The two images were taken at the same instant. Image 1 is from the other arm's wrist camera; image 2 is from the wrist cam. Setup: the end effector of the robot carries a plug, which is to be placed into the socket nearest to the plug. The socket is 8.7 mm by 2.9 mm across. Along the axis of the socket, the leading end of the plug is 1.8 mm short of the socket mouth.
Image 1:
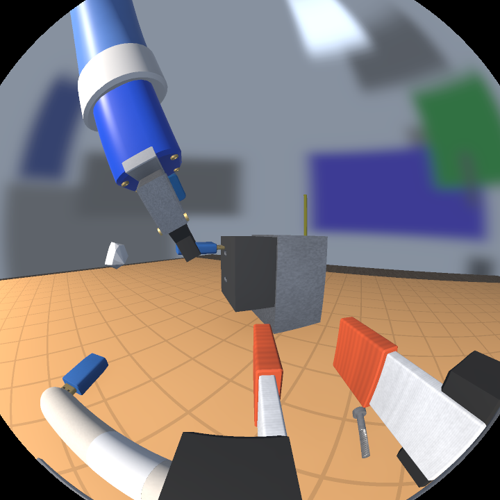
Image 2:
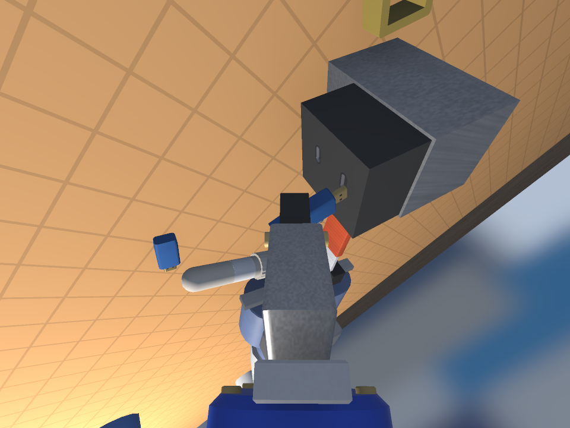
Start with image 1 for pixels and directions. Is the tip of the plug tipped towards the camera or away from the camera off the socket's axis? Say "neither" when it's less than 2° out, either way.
away

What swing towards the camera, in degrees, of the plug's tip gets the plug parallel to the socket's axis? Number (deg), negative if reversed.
11

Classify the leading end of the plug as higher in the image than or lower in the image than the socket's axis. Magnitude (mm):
higher, 5 mm

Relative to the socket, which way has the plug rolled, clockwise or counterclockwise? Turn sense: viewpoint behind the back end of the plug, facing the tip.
clockwise

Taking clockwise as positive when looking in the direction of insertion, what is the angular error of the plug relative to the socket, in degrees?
6°
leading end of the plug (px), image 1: [222, 247]
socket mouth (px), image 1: [225, 253]
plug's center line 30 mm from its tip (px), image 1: [183, 248]
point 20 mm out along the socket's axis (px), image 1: [198, 253]
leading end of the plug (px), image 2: [345, 191]
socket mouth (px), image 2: [343, 182]
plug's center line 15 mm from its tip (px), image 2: [314, 209]
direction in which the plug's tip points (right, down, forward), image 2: [0.85, -0.51, 0.07]
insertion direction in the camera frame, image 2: [0.88, -0.41, 0.22]
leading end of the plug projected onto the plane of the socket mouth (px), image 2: [349, 189]
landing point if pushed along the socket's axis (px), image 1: [225, 247]

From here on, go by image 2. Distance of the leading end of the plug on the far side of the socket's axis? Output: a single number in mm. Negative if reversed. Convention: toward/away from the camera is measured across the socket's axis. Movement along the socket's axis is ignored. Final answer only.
-3

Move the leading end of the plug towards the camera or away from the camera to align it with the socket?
away

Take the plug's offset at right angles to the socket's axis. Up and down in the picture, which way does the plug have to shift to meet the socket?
Up

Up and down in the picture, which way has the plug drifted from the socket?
Down
